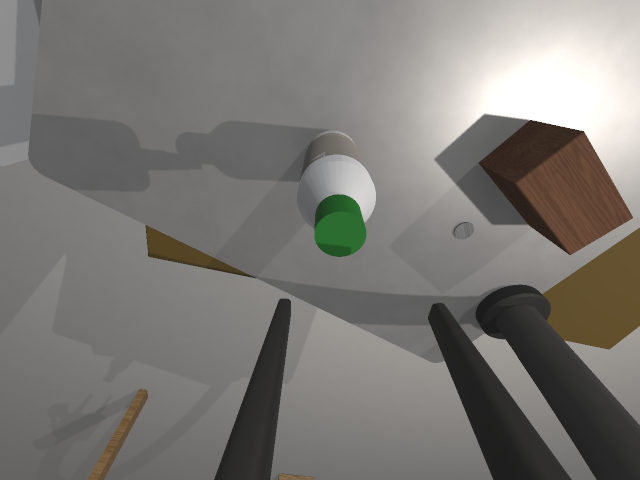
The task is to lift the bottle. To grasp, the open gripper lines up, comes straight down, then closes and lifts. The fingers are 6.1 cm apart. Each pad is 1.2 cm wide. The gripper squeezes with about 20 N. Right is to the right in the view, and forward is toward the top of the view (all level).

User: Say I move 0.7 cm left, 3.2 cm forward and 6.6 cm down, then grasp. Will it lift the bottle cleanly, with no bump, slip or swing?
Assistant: No

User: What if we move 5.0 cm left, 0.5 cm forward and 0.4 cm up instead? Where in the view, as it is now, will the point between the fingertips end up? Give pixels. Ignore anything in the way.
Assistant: [242, 306]

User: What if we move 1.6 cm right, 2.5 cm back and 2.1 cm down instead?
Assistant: [381, 312]

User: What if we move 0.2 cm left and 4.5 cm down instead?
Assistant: [347, 251]

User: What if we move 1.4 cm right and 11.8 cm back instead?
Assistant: [367, 437]
